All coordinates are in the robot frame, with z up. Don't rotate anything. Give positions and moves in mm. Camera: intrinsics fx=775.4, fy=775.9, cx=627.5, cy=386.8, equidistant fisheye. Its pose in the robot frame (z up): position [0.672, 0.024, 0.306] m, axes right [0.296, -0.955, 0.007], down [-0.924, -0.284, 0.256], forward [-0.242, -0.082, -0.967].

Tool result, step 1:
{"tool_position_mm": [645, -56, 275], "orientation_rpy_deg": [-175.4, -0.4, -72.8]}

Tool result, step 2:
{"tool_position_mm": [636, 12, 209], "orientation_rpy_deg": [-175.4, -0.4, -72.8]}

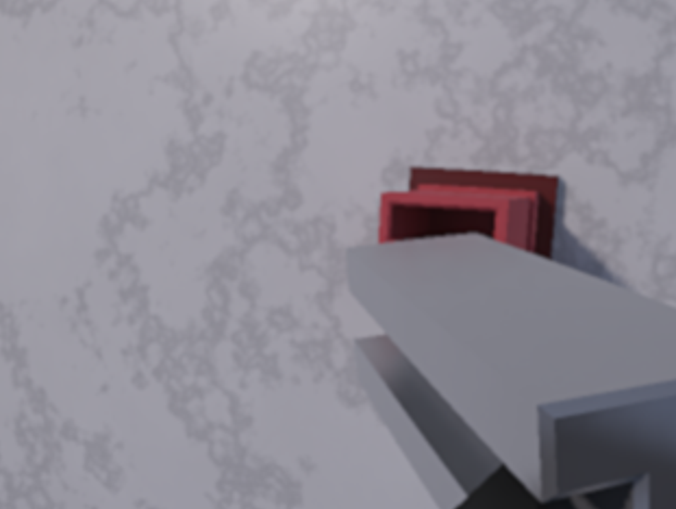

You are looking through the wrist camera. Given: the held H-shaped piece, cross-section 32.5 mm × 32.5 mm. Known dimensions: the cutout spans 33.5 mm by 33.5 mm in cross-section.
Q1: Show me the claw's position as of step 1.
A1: [645, -56, 275]

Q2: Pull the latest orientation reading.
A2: [-175.4, -0.4, -72.8]
